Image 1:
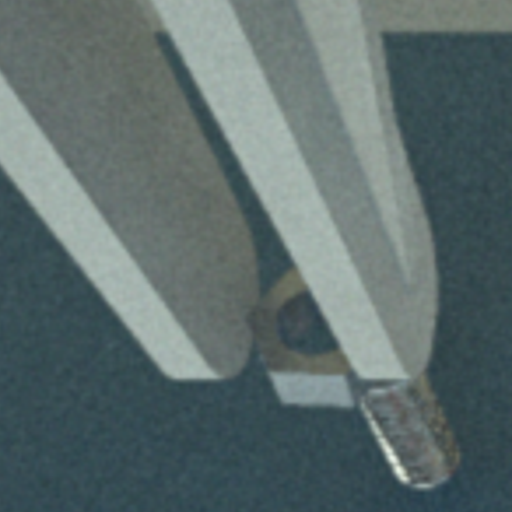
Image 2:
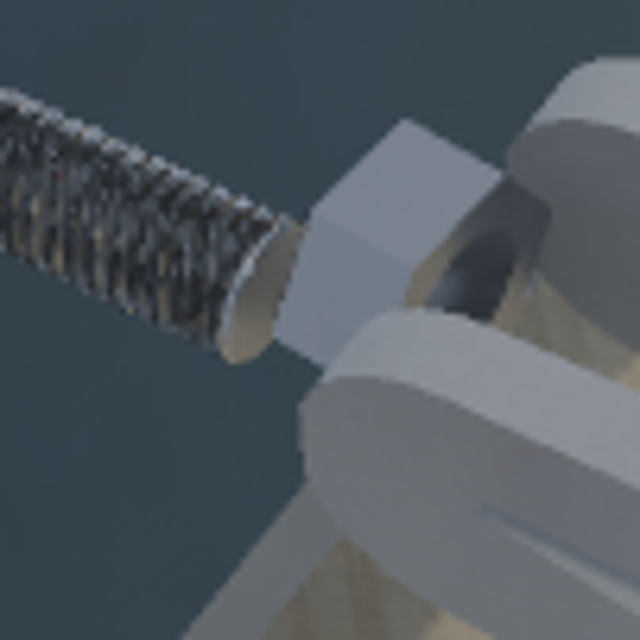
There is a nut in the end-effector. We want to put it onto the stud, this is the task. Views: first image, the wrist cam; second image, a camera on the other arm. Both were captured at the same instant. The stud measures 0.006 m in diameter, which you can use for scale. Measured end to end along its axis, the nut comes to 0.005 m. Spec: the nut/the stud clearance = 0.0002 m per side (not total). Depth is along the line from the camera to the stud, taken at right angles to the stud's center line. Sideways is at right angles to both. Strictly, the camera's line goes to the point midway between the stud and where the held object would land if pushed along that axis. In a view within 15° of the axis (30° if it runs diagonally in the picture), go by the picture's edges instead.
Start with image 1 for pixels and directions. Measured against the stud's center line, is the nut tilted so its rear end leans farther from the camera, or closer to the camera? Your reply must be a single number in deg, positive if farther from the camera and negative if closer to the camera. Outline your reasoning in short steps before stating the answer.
Leading end at (329, 354)
10 mm back along its center line: (305, 286)
If it were straight, that would be at (292, 284)
The difference has a component of 5.8 px closer to the camera
At about 10.63 px/mm, that's 5.8 / 10.63 = 0.5 mm
Its rear end leans asin(0.5 / 10) = 3° that way, so its leading end points farther from the camera
=> -3
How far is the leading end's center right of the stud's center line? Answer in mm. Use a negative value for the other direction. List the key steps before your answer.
Leading end at (329, 354), stud at (380, 361)
Gap along the axis ≈ 1.6 mm
Pushed straight on, it lands at (334, 365)
Its miss has a component of 43.0 px left
Scale that way ≈ 12.72 px/mm
Offset = 43.0 / 12.72 = 3.4 mm
=> -3.4
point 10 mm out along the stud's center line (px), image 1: (348, 292)
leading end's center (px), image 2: (358, 240)
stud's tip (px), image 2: (270, 295)
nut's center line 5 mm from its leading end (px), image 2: (462, 300)
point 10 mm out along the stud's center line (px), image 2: (494, 402)
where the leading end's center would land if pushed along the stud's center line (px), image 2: (324, 224)
